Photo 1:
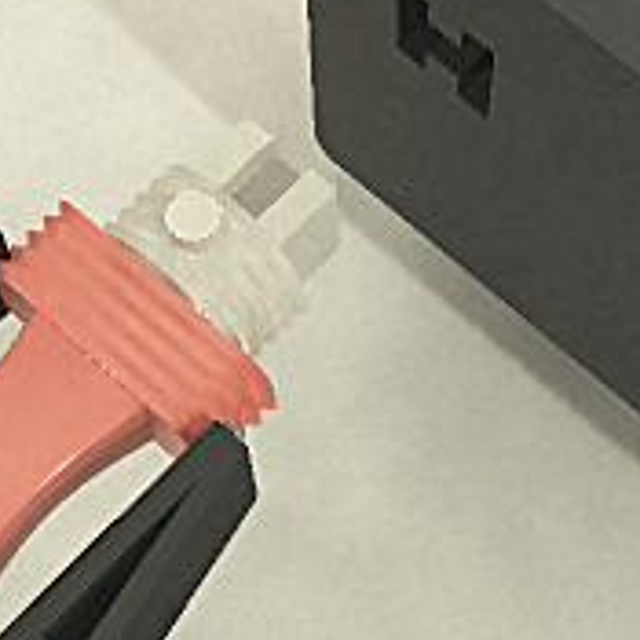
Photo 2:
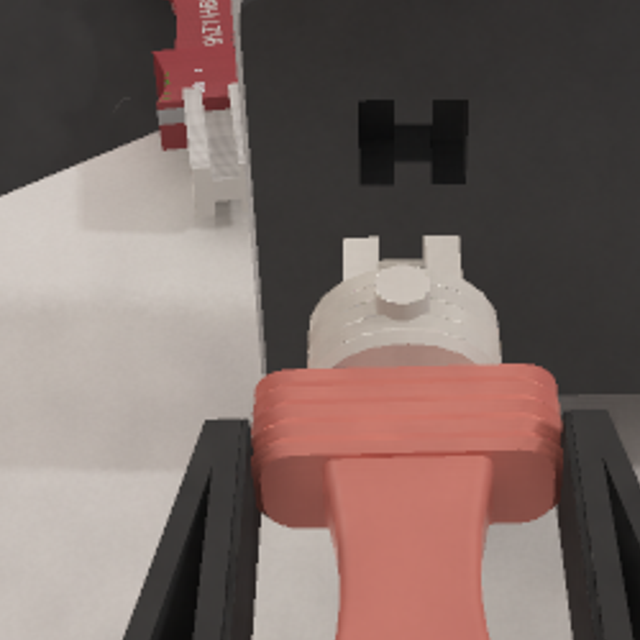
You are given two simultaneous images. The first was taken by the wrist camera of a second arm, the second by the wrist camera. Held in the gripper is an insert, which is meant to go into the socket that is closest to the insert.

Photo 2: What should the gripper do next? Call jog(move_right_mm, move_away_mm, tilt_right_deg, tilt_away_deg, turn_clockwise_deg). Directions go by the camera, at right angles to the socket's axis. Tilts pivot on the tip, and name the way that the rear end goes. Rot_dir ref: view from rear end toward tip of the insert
jog(1.7, -2.2, 0, 0, 1)
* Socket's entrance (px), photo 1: (443, 50)
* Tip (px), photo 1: (295, 181)
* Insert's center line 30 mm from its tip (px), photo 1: (79, 390)
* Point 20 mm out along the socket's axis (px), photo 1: (306, 182)
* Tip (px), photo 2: (402, 276)
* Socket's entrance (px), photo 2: (413, 143)
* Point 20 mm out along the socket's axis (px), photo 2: (418, 261)
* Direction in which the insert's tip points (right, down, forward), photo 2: [-0.01, -0.60, 0.80]
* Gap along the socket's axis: 19.8 mm
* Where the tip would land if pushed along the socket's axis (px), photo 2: (398, 158)
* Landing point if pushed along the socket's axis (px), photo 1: (430, 52)
